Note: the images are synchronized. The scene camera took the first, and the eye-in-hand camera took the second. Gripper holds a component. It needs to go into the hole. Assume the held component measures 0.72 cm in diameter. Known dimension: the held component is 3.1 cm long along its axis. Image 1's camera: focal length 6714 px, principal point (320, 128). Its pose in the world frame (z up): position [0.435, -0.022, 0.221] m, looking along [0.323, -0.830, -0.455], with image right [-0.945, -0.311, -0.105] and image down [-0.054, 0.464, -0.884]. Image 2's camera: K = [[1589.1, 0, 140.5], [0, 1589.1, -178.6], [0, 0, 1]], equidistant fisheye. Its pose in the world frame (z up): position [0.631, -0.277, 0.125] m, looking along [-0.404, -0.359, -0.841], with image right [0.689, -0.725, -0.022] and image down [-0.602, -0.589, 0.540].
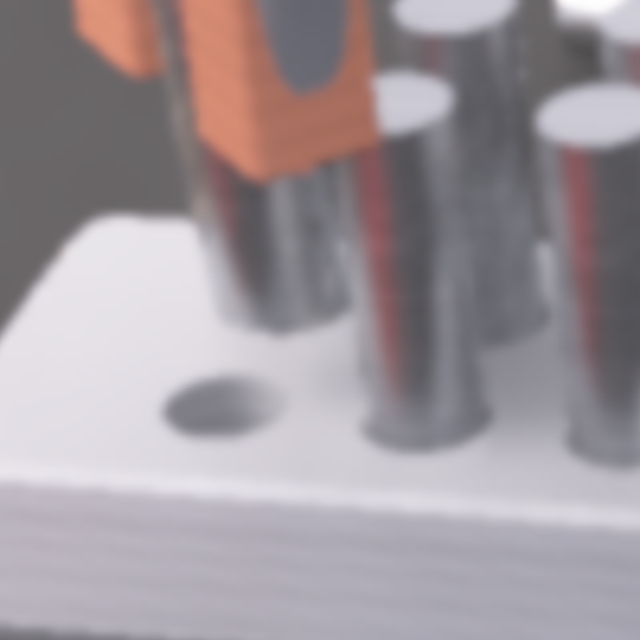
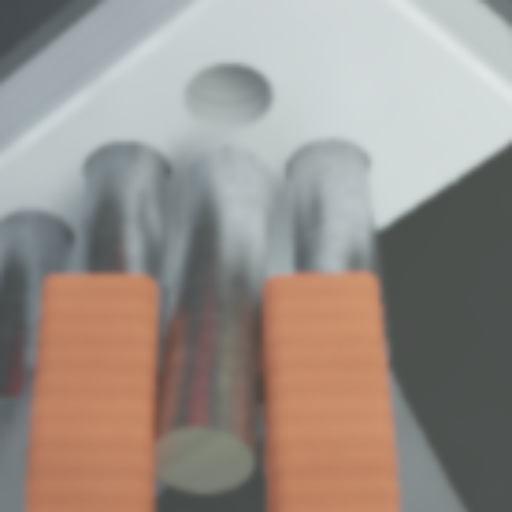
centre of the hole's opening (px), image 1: (225, 406)
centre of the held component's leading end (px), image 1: (271, 296)
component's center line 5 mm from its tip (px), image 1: (258, 227)
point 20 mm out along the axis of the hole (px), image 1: (186, 107)
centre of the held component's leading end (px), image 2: (230, 180)
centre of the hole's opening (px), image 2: (228, 96)
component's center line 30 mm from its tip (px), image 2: (202, 455)
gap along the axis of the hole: 6.2 mm
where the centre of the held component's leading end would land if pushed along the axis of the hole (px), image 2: (229, 129)
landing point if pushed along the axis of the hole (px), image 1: (282, 386)
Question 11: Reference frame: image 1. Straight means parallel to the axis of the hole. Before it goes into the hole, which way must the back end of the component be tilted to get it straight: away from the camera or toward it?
The back end must be tilted 7° away from the camera.
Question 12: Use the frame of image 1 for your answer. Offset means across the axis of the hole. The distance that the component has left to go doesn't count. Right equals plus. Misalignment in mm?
3.5 mm
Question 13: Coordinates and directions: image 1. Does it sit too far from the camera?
Yes.
